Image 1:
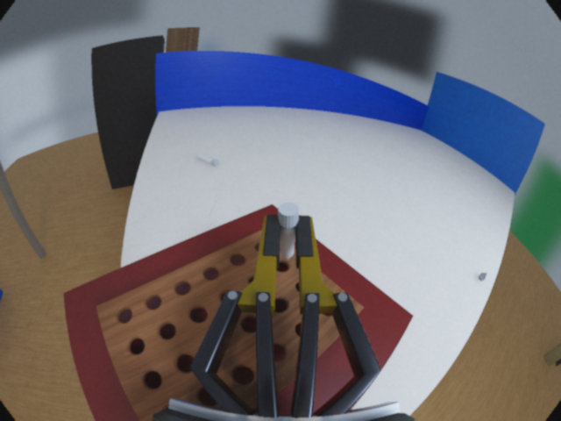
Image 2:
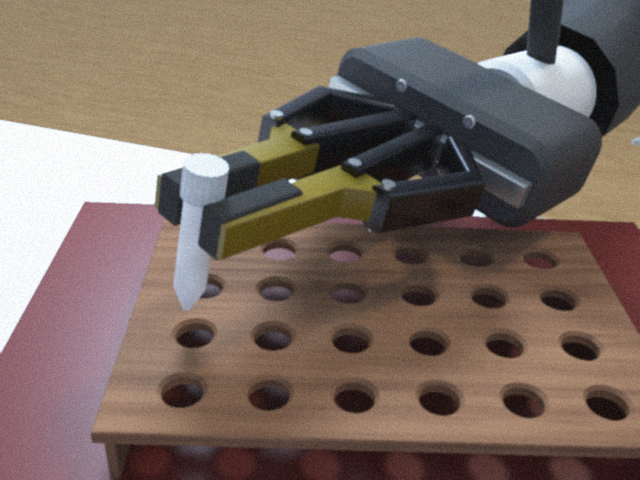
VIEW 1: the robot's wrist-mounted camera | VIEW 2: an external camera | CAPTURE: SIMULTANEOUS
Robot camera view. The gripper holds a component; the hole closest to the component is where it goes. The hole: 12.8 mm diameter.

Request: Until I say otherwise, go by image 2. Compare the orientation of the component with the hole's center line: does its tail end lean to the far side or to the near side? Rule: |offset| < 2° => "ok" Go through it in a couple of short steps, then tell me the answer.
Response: If it were straight, the component would be seen about 52° from end-on
It's seen about 49° from end-on
Its tail end leans 52 - 49 = 3° to the near side, so its tip points to the far side
Final answer: Near side
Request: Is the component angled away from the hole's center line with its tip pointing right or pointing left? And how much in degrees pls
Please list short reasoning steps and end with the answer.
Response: Tip at (186, 307)
50 mm back along its center line: (204, 176)
If it were straight, that would be at (177, 171)
The difference has a component of 27.0 px right
At about 3.54 px/mm, that's 27.0 / 3.54 = 7.6 mm
Its tail end leans asin(7.6 / 50) = 9° that way, so its tip points left
Final answer: Left, 9°
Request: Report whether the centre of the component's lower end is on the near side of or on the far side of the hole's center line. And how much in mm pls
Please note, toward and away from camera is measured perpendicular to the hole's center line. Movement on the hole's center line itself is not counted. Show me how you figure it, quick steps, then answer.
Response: Image 2: tip at (186, 307), hole at (194, 332)
Image 1: tip at (287, 258), hole at (281, 265)
Let g be the gap along the axis, d the offset away from image 2's camera, and s the offset to the right in image 2
s ≈ -2.0 mm
In image 2 it looks 8.2 mm out along the axis: 0.76 g + 0.65 d = 8.2
In image 1 it looks 3.1 mm across the axis (right is positive): 0.89 d - 0.45 s = 3.1
Solving: g = 8.7 mm, d = 2.5 mm
Final answer: Far side, 2.5 mm
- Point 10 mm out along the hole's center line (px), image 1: (283, 257)
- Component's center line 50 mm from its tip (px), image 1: (288, 213)
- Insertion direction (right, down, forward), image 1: [-0.14, 0.79, 0.60]
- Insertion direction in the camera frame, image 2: [-0.05, 0.84, 0.54]
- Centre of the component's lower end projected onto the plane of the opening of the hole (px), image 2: (188, 328)
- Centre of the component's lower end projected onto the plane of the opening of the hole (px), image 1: (285, 265)
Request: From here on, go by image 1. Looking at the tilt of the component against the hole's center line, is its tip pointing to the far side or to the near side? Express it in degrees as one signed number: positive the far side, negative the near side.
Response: 6
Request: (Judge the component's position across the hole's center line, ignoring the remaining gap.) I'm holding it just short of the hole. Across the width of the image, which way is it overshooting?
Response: To the right.
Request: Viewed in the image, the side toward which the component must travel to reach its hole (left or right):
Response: Left
